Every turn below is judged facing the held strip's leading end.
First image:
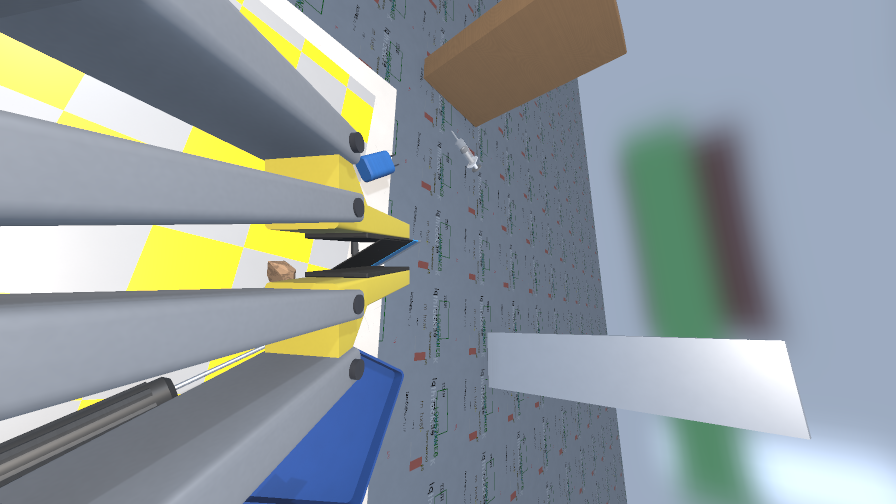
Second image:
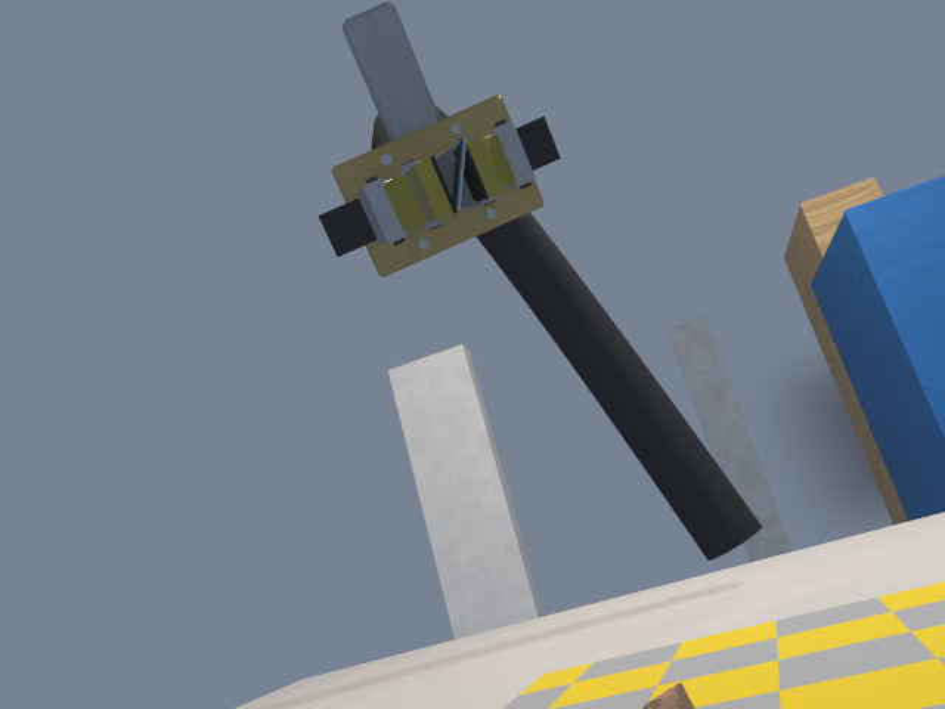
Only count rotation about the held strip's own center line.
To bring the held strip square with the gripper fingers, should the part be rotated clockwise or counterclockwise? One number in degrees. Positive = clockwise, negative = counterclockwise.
-29
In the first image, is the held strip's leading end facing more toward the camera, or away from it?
Away
